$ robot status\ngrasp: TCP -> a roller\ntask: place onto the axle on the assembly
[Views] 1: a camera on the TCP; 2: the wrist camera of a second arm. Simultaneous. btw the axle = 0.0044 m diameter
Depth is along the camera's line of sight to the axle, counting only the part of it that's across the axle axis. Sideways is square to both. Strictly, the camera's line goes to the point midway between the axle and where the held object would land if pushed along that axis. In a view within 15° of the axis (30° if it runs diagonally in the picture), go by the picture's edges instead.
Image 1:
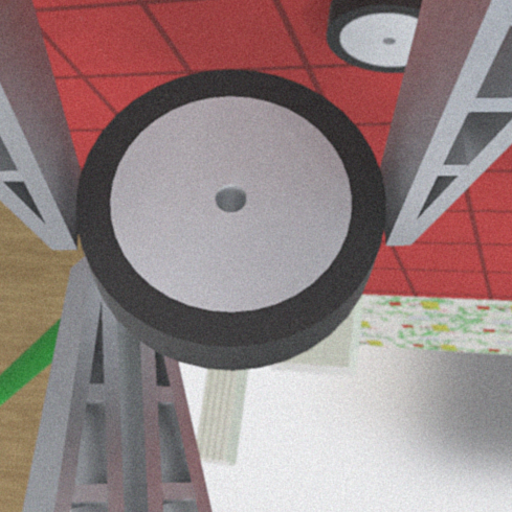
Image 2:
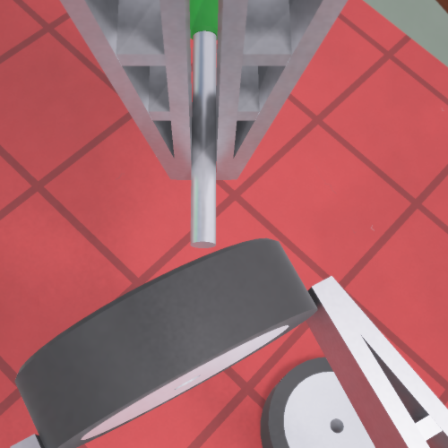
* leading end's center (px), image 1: (231, 233)
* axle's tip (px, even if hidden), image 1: (156, 251)
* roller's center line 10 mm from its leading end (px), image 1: (231, 207)
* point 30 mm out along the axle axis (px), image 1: (240, 177)
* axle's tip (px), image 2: (203, 244)
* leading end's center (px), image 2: (150, 310)
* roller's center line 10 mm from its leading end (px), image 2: (178, 365)
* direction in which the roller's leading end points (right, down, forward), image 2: [-0.47, -0.84, 0.26]
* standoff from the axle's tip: 11.3 mm
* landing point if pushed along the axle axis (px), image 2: (152, 244)
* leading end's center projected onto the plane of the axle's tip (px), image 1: (201, 257)
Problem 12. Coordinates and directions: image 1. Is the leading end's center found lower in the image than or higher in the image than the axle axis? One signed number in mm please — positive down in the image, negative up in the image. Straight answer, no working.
5.8
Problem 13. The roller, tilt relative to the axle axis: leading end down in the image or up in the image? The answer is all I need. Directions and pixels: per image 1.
down
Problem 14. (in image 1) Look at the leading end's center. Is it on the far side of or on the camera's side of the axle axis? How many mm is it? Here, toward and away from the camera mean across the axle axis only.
6.3 mm to the far side
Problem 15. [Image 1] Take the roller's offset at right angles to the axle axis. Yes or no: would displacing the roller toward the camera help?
Yes
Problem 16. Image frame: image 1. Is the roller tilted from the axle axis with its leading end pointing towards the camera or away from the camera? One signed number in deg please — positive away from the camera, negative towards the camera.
21
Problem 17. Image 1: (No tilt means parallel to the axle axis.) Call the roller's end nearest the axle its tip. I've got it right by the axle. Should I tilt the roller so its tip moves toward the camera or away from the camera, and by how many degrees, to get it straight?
Tip toward the camera, 21°
